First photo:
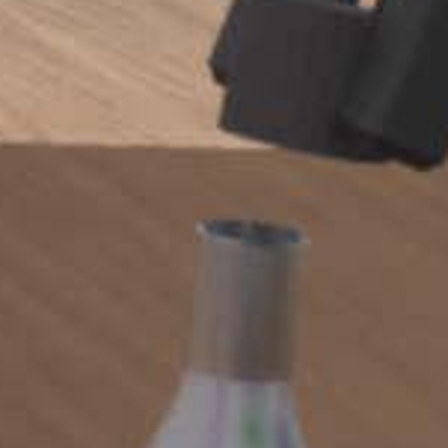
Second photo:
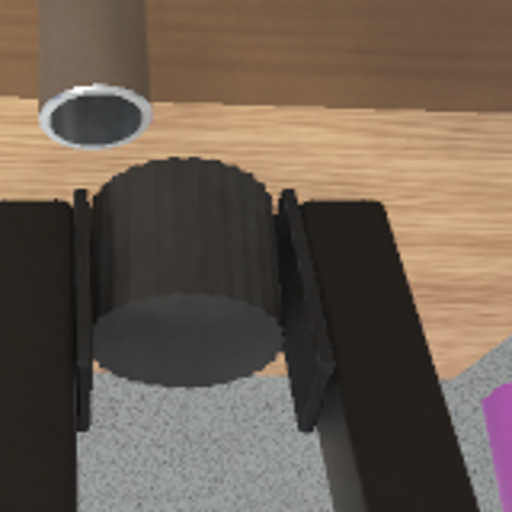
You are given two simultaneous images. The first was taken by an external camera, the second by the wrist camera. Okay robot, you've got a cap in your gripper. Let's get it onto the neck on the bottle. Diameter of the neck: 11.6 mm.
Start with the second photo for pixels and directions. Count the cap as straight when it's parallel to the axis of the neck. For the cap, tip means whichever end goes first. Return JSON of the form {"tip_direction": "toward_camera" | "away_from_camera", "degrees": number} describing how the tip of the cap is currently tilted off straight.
{"tip_direction": "away_from_camera", "degrees": 8}
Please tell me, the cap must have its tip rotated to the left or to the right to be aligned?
To the left.
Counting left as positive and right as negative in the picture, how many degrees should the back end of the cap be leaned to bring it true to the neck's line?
-2°
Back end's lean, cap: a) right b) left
b
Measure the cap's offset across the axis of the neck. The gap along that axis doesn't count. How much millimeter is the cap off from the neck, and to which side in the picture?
7.8 mm to the right
